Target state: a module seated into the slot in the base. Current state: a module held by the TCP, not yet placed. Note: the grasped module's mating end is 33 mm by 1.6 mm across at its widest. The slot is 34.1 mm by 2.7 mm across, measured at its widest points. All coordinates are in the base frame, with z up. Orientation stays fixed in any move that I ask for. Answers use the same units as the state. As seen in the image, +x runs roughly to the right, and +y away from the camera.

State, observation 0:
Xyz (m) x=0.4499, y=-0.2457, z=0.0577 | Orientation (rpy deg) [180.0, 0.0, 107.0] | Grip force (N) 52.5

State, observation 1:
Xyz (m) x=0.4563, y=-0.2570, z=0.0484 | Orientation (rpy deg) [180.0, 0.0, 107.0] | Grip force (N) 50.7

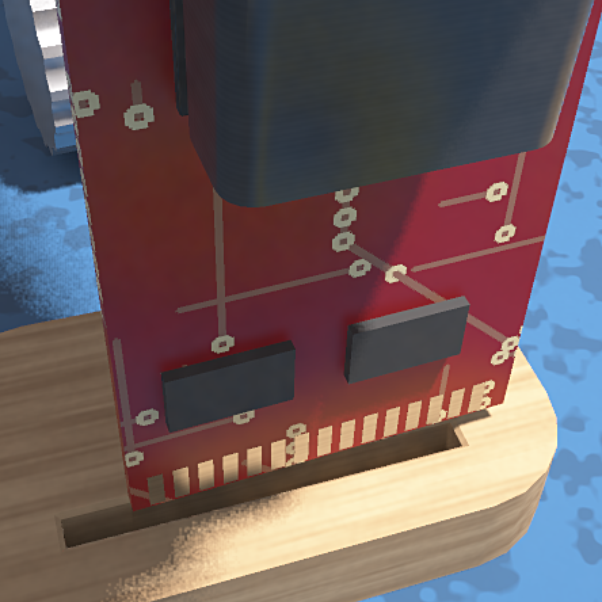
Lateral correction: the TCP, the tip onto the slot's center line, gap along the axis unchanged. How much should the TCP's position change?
x=-0.0046, y=-0.0015, z=0.0000
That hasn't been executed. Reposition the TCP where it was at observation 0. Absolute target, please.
x=0.4499, y=-0.2457, z=0.0577
